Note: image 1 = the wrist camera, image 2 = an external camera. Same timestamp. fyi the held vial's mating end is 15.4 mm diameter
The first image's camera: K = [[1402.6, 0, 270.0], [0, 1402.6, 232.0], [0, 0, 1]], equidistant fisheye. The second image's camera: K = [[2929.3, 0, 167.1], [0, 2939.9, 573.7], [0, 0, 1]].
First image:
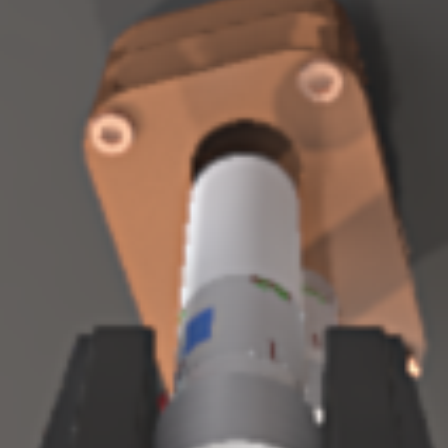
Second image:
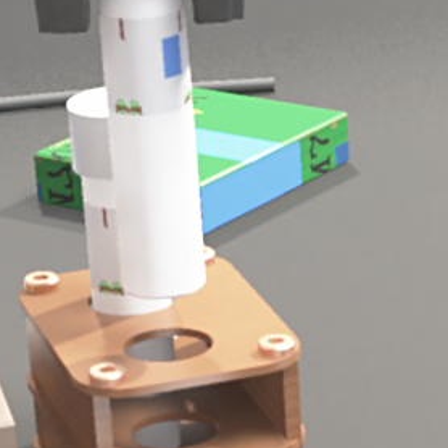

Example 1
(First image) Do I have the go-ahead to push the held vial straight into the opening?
Yes. It's lined up and straight, so guide it straight in.
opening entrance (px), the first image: [245, 170]
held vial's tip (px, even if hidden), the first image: [244, 201]
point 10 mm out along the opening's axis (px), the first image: [244, 199]
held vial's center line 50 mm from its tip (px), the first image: [240, 394]
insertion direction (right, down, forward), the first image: [0.00, -0.46, 0.89]
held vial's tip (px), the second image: [163, 286]
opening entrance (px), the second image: [168, 344]
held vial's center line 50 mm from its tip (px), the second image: [142, 23]
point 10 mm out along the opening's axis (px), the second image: [164, 294]
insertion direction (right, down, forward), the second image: [0.07, 0.89, 0.44]
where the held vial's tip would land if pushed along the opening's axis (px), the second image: [168, 345]
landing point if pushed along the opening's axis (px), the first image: [245, 167]
